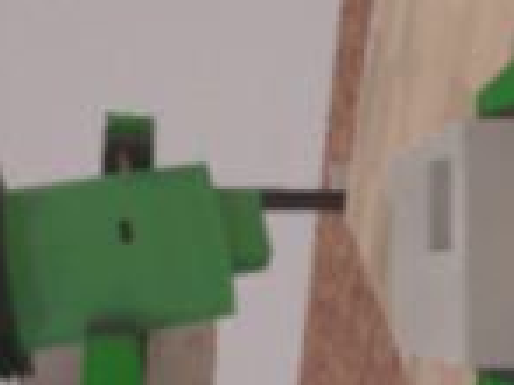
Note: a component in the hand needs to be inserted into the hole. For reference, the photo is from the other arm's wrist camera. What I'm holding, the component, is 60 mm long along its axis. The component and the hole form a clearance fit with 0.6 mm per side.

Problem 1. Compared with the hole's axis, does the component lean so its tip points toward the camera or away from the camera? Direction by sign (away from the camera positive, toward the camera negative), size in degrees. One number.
1

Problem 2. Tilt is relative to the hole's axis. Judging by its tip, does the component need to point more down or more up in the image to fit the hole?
down

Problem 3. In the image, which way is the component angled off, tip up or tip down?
Tip up

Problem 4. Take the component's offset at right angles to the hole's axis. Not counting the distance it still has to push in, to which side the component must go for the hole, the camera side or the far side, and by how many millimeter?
To the camera side, 24.7 mm.

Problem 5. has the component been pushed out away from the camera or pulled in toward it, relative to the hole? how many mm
pushed out away from the camera, 24.7 mm

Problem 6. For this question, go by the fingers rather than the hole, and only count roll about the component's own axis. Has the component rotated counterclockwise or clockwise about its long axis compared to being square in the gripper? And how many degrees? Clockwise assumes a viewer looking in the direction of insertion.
0 deg

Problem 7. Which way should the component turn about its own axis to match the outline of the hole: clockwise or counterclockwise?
Clockwise

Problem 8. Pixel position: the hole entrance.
(439, 204)

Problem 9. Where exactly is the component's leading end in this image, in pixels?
(263, 229)

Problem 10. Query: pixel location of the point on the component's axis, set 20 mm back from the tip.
(142, 248)

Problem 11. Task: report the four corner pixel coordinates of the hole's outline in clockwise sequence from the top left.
(427, 162), (450, 153), (451, 250), (428, 251)

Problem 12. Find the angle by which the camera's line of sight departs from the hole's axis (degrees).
69

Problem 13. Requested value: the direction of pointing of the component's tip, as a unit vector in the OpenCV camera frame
[0.97, -0.16, 0.19]

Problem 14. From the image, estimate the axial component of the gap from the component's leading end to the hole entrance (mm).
21.1

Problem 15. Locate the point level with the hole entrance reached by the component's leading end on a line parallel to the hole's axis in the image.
(385, 229)
